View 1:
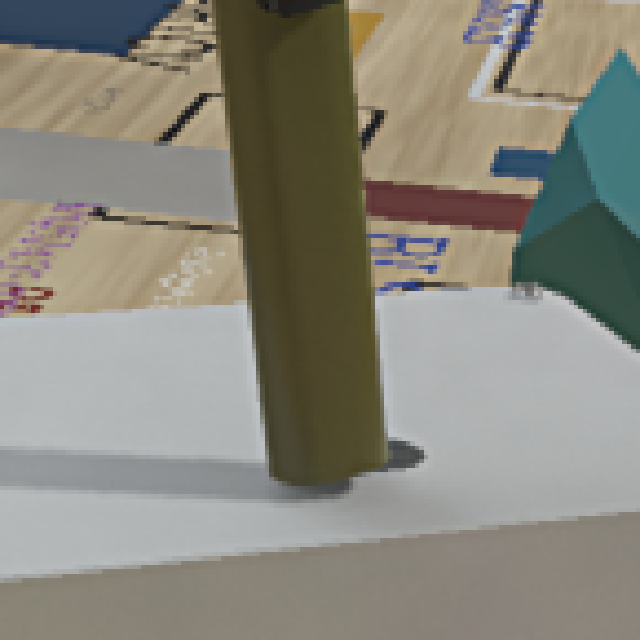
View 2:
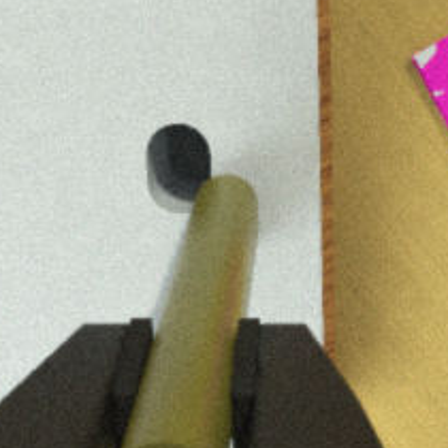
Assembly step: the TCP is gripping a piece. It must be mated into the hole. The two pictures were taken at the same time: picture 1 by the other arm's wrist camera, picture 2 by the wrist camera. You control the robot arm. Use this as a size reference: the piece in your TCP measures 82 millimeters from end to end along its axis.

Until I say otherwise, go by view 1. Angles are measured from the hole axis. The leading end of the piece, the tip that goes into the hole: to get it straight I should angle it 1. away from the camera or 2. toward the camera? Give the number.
2
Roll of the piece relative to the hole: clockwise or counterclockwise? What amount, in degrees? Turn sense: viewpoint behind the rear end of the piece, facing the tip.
clockwise, 1°
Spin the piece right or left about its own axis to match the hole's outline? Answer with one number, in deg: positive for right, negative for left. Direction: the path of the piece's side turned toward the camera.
1
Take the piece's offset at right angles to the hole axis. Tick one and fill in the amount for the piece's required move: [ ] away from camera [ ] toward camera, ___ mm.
Away from camera, 9 mm
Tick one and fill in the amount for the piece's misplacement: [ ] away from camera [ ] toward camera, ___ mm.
Toward camera, 9 mm
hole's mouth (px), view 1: (365, 455)
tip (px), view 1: (328, 463)
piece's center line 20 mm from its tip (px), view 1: (310, 286)
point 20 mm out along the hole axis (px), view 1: (372, 283)
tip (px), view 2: (227, 217)
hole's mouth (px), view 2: (178, 169)
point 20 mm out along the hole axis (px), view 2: (165, 191)
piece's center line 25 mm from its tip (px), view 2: (214, 277)
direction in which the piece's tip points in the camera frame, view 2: [0.00, -0.35, 0.94]
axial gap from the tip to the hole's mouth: 3 mm
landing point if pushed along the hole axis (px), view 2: (228, 214)
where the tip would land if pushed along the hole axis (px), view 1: (328, 485)
